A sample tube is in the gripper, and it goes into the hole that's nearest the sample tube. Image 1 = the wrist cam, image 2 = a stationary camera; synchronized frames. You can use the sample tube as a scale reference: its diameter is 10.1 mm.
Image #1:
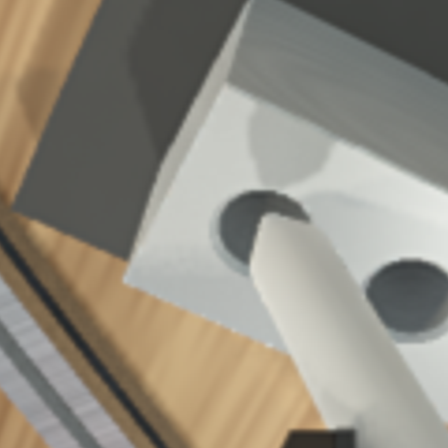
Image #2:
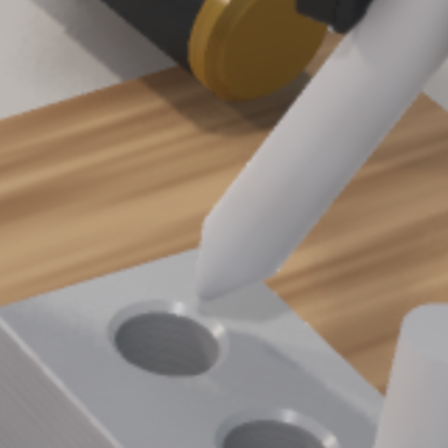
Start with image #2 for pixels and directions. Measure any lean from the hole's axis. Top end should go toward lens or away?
away

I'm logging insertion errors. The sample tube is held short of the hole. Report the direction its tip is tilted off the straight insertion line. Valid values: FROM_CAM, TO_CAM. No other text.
FROM_CAM

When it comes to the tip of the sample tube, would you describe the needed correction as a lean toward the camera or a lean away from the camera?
Toward

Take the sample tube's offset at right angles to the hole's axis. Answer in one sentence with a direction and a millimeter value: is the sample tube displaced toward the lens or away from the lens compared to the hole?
It is displaced 3.8 mm away from the lens.

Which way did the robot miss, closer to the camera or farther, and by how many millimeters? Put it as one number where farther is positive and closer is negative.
+3.8 mm

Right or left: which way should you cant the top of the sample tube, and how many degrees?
Left, 20.8 degrees

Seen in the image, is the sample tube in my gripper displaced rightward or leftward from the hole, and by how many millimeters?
Rightward, 3.0 mm

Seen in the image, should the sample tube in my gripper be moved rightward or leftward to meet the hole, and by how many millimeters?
Leftward, 3.0 mm

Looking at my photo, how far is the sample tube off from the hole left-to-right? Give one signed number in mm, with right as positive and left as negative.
+3.0 mm
